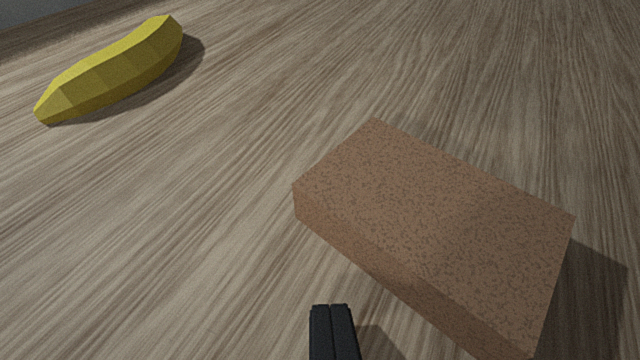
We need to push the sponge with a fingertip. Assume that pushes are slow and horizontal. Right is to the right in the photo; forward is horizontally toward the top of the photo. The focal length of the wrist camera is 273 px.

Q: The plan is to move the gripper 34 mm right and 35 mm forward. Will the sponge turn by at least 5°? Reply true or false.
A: false
